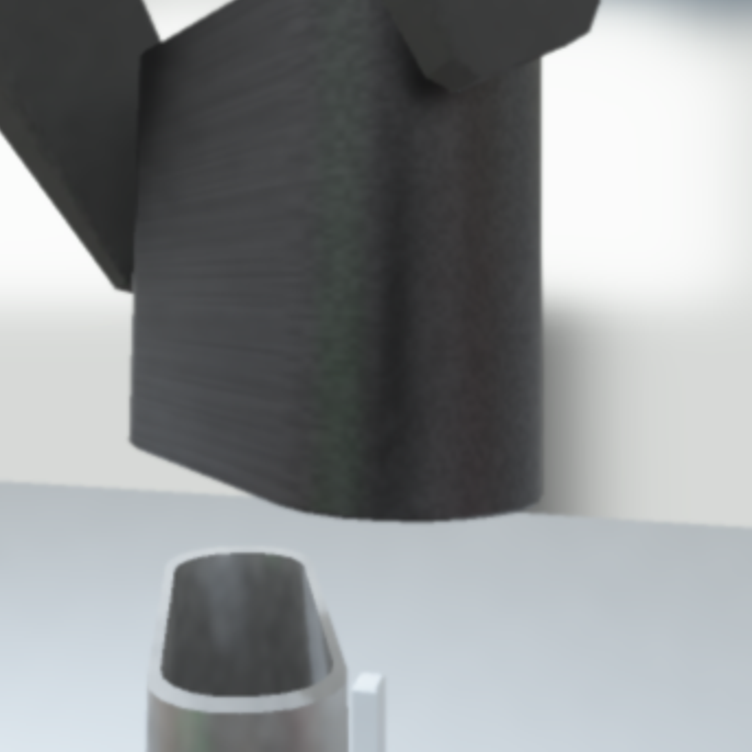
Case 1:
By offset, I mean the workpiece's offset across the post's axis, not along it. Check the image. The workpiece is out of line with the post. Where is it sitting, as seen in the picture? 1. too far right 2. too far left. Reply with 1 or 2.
1
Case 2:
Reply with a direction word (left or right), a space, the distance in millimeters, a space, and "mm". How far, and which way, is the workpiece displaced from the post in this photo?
right 5 mm
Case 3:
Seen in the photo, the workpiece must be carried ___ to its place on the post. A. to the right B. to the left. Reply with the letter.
B
